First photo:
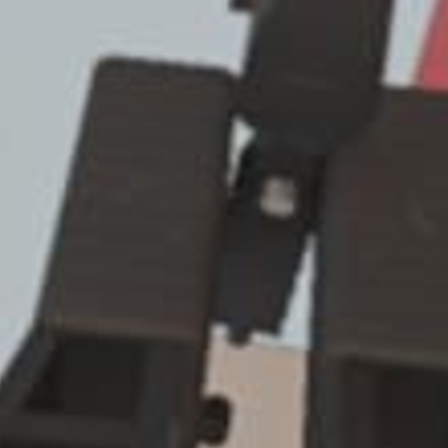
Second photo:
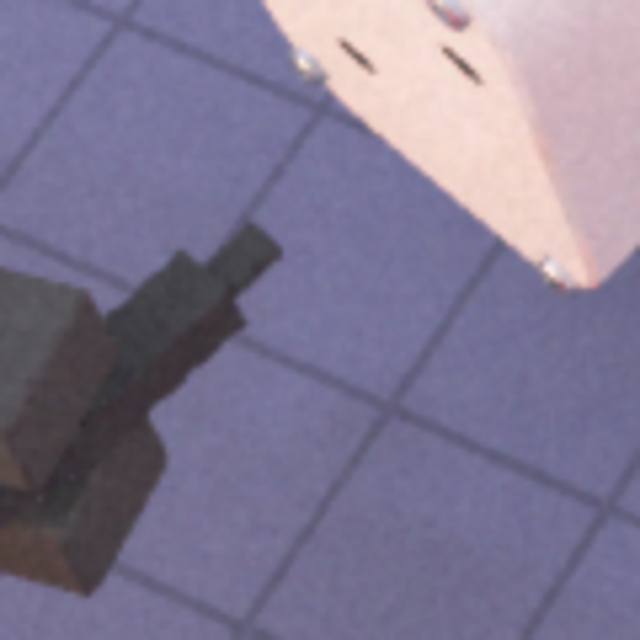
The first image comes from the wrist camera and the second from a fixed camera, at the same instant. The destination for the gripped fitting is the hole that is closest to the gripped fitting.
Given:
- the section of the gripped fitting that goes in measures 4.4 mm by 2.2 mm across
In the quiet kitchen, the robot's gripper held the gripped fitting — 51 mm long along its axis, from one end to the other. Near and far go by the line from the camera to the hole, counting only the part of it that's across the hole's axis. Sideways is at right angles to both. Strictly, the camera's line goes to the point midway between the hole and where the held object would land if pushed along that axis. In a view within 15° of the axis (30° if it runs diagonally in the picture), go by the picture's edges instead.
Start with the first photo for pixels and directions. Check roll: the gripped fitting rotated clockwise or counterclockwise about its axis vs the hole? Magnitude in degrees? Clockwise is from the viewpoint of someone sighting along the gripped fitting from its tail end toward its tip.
0°

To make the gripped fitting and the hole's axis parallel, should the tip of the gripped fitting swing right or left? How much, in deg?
0°

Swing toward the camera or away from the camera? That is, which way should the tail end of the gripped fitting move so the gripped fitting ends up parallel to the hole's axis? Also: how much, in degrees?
0°

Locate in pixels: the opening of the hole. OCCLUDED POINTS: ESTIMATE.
(214,420)

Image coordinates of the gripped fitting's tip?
(240,324)

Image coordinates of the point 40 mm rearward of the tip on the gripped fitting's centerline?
(310,61)

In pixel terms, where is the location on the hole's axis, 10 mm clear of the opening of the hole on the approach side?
(226,377)

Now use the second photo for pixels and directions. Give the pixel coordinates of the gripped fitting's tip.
(267,237)

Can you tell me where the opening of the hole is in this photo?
(461,64)

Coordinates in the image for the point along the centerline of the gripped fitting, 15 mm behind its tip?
(130,362)

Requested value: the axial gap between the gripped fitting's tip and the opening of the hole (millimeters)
22 mm

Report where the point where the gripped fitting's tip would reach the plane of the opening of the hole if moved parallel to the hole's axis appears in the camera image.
(459,62)

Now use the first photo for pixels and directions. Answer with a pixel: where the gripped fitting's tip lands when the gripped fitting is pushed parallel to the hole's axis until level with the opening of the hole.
(214,423)
